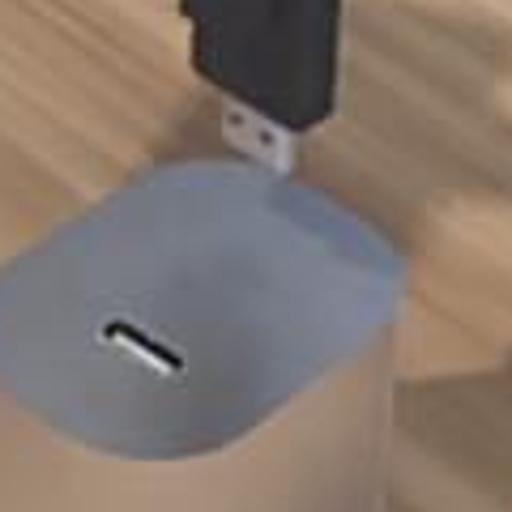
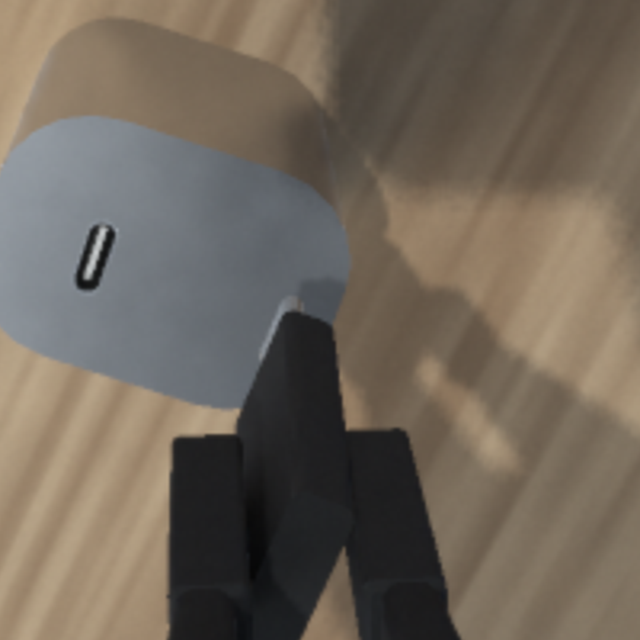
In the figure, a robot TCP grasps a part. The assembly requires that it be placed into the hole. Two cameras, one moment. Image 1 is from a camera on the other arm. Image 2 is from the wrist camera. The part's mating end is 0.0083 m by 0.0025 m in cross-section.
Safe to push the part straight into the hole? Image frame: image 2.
No. Twist the part 2.7° anticlockwise, as seen from its tail end. Shift the part 20.6 mm to the left and 1.2 mm toward the viewer. Then slide it straight in.
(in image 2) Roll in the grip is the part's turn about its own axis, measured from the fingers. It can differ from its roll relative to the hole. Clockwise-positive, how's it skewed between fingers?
+23.5°
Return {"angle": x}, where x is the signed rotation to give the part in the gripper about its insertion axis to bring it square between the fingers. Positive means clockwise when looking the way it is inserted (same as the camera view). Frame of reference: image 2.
{"angle": -23.5}
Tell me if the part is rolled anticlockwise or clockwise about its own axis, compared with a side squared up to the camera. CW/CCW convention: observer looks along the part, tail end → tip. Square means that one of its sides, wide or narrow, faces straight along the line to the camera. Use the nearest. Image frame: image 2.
clockwise
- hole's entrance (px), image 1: (143, 346)
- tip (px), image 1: (258, 151)
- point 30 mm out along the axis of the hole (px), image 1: (156, 76)
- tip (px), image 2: (282, 329)
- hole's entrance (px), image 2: (94, 257)
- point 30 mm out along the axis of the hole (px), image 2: (54, 467)
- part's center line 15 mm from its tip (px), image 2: (287, 436)
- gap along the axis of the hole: 8.4 mm
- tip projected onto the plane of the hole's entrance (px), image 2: (277, 279)
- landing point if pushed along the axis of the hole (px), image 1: (253, 221)
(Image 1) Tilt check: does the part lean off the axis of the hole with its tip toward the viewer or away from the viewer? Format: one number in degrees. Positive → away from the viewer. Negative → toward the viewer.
0.9
